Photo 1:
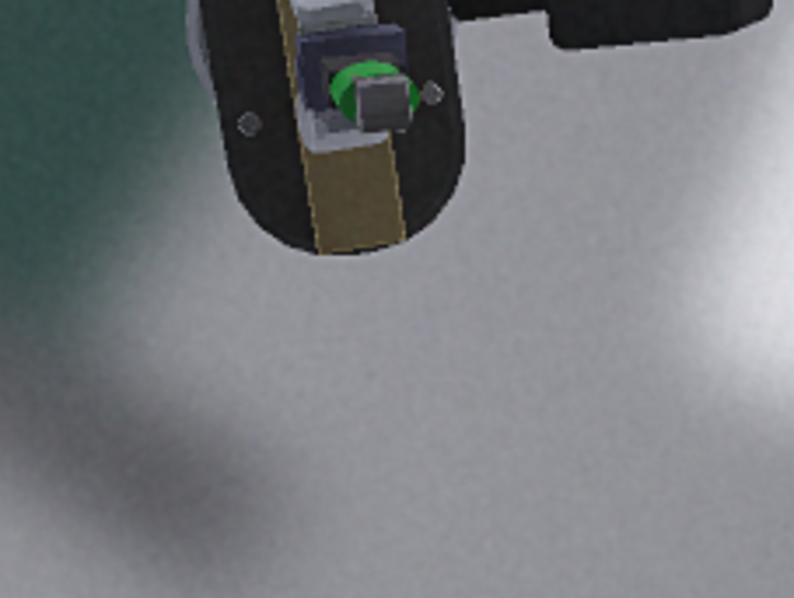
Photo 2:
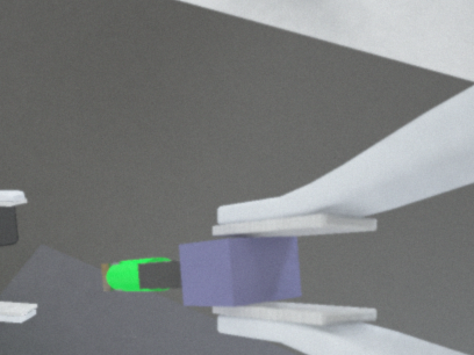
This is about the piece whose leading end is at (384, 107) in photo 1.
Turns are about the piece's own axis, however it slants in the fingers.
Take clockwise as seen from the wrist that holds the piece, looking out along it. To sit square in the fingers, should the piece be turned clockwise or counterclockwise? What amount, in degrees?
clockwise, 4°
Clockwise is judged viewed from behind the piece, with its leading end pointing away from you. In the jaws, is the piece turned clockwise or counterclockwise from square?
counterclockwise
